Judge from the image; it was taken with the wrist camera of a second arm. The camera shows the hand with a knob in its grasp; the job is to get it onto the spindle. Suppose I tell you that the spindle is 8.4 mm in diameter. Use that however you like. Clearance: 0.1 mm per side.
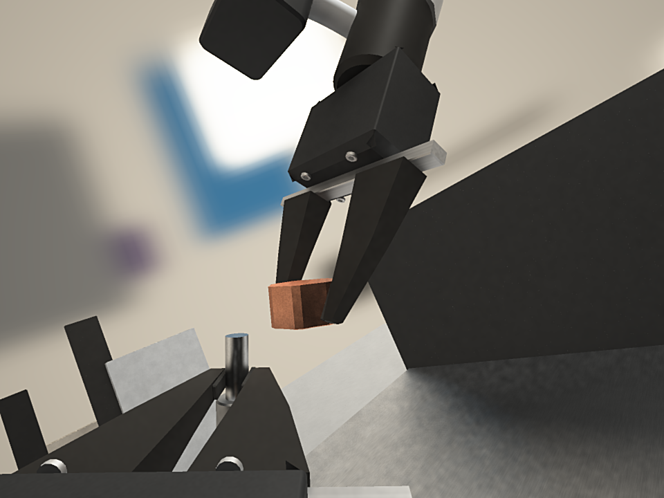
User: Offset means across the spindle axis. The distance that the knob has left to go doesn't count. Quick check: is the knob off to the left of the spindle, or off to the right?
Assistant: It's off to the right.

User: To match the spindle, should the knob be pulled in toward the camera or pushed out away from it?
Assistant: Pulled in

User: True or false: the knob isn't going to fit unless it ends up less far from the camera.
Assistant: True

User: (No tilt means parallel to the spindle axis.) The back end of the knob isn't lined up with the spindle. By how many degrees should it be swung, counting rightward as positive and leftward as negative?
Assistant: +4.2°

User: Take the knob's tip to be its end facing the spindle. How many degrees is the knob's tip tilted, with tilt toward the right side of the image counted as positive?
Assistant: 4.2°

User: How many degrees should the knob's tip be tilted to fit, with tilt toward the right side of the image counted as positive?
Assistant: -4.2°
